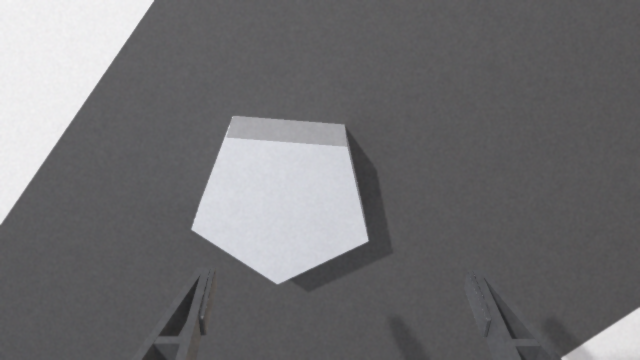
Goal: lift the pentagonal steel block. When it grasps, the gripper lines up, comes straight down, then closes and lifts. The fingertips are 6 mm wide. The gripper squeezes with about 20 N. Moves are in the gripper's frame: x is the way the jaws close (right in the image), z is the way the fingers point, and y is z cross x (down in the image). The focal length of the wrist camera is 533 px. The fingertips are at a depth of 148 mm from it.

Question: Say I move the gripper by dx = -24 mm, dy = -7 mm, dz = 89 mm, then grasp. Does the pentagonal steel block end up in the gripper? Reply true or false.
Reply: false
